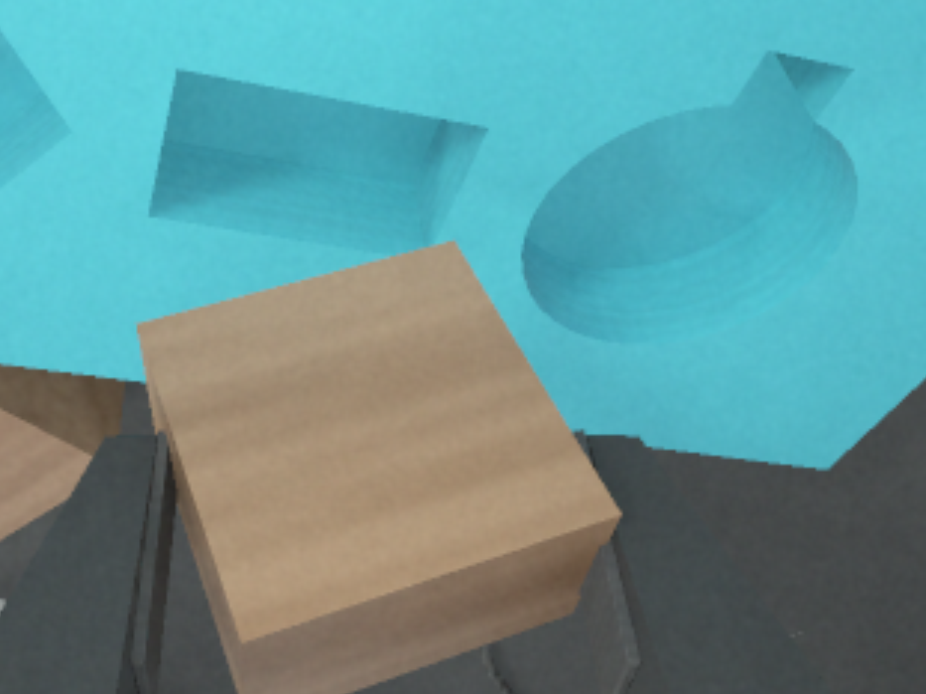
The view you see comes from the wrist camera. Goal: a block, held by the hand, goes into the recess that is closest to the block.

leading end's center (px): [299, 342]
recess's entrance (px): [312, 173]
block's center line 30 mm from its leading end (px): [410, 590]
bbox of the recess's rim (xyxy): [147, 68, 489, 260]
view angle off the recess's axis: 40 deg
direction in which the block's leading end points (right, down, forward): [-0.34, -0.73, 0.59]
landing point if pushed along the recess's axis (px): [294, 224]

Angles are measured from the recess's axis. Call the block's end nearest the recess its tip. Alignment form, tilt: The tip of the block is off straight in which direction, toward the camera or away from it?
The tip is off straight by 4° toward the camera.

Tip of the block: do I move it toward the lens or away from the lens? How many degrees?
Away from the lens, 4°

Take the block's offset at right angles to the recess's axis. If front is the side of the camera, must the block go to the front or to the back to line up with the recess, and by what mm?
To the front, 7.8 mm.

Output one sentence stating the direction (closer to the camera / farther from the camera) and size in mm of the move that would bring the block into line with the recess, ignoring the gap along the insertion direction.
Move it 7.8 mm closer to the camera.

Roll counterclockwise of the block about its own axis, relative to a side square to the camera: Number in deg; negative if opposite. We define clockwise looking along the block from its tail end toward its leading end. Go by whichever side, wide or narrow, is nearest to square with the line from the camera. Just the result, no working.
-15

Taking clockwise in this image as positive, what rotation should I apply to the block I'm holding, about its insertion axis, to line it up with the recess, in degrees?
+14°

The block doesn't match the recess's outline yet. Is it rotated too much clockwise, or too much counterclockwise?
It's rotated too much counterclockwise.
